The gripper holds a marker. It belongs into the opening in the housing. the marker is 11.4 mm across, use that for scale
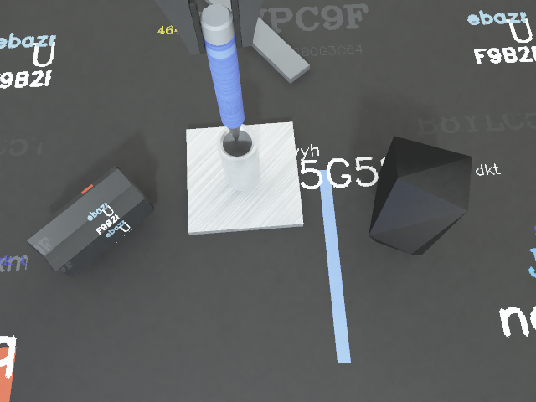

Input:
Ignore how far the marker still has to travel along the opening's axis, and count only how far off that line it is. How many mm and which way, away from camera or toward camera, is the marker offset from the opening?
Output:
4.3 mm toward the camera.

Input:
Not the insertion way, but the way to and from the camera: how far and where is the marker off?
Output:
4.3 mm too close to the camera

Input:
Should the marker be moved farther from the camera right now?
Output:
Yes
